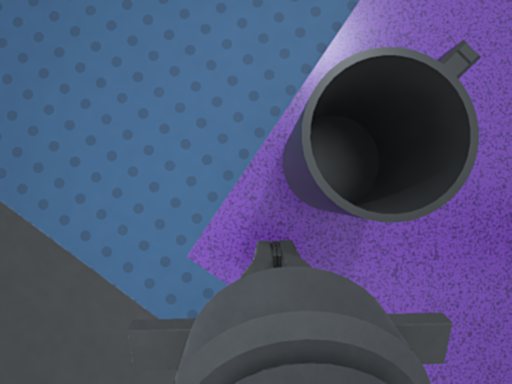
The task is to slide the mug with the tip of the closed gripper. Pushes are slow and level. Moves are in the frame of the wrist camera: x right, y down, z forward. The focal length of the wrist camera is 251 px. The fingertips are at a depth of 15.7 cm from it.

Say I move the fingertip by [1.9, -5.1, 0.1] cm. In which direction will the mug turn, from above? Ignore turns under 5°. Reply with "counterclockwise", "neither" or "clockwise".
clockwise
